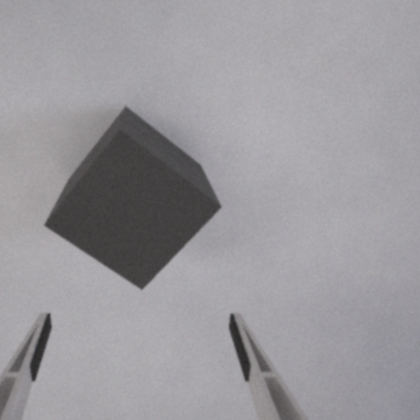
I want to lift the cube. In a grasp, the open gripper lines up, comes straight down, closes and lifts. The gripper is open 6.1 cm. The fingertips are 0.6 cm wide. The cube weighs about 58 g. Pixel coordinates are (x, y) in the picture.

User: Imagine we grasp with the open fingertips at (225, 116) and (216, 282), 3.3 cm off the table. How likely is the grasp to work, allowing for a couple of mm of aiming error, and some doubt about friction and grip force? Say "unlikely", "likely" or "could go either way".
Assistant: unlikely
